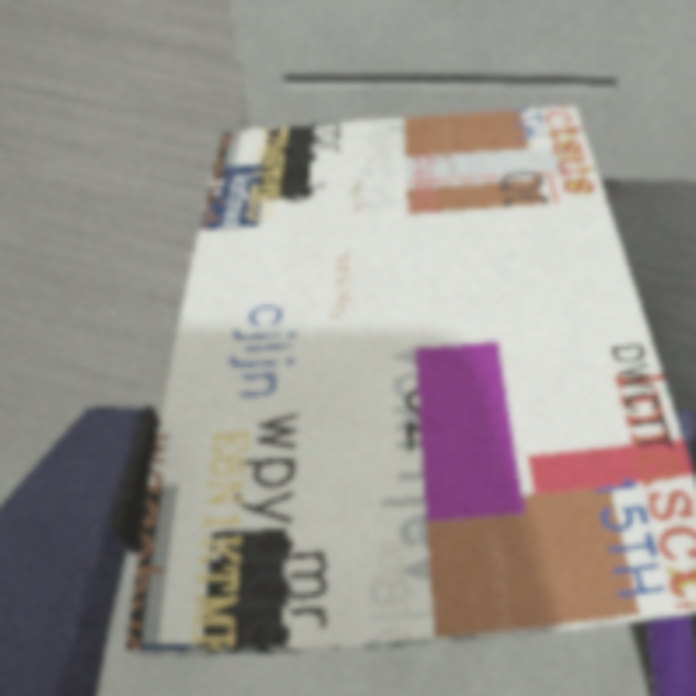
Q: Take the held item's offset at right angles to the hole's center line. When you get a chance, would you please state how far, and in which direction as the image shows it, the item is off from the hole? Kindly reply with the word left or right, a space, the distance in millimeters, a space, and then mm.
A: left 5.3 mm
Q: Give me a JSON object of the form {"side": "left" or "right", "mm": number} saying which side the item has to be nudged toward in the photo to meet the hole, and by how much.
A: {"side": "right", "mm": 5.3}
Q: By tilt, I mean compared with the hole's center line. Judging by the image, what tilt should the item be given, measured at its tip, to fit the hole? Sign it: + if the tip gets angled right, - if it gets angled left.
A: 10.2°
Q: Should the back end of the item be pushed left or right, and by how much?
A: Left, 10.2°
